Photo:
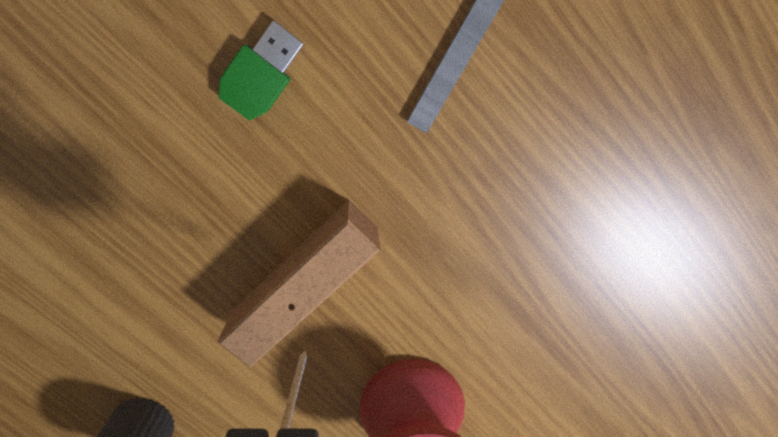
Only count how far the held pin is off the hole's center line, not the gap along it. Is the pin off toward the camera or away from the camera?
away from the camera

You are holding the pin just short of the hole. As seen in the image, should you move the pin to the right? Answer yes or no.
No

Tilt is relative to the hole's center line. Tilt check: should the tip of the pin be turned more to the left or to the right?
left

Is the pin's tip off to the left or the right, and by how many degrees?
The right, 3°
